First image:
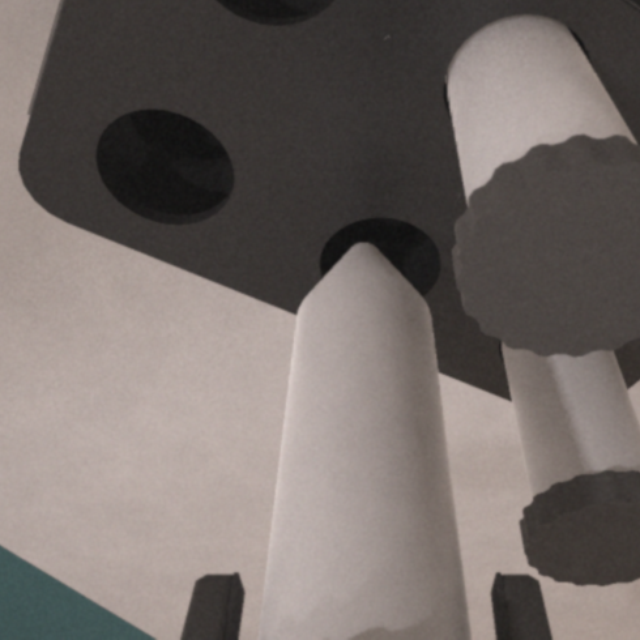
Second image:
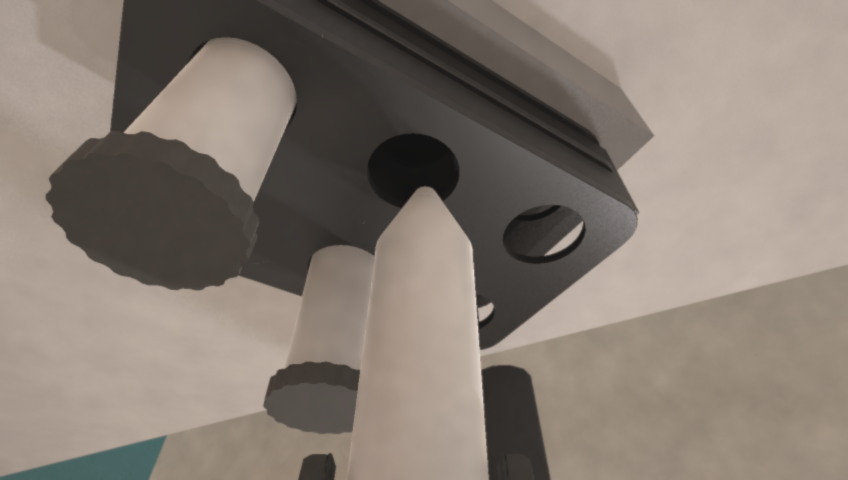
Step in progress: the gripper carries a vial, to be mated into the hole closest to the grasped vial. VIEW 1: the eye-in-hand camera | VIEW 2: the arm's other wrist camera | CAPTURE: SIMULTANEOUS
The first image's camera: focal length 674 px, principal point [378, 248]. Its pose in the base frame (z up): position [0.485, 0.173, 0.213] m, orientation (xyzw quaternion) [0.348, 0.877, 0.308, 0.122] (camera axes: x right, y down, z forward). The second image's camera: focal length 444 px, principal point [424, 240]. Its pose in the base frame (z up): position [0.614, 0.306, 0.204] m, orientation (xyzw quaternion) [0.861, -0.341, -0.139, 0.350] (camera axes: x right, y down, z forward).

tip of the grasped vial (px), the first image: [363, 254]
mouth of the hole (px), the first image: [380, 266]
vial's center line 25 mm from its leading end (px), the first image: [364, 328]
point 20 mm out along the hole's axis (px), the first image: [380, 327]
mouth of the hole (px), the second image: [413, 174]
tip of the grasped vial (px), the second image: [425, 194]
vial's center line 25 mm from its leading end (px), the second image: [423, 255]
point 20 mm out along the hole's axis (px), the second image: [412, 216]
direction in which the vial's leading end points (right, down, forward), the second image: [0.02, -0.74, 0.67]
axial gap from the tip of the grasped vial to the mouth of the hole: 3 mm
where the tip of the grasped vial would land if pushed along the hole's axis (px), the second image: [425, 189]
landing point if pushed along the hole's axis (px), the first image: [364, 247]
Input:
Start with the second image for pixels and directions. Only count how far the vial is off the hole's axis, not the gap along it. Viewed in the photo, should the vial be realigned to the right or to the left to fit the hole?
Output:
Left
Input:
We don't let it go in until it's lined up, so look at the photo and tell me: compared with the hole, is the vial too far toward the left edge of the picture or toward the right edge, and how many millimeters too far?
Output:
Toward the right edge, 4 mm
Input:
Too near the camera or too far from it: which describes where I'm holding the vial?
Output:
Too far from it.
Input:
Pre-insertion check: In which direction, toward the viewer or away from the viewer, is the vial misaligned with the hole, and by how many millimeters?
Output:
Away from the viewer, 6 mm
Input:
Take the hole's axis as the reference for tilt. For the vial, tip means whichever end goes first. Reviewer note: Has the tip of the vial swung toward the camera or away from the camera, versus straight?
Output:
The tip has swung 3.4° toward the camera.
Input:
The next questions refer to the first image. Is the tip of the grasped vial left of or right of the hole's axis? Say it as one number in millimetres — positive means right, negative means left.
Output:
-4
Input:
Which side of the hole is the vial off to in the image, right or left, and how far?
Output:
Left, 4 mm
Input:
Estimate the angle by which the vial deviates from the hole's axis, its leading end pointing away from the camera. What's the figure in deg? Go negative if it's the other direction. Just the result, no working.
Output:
3.4
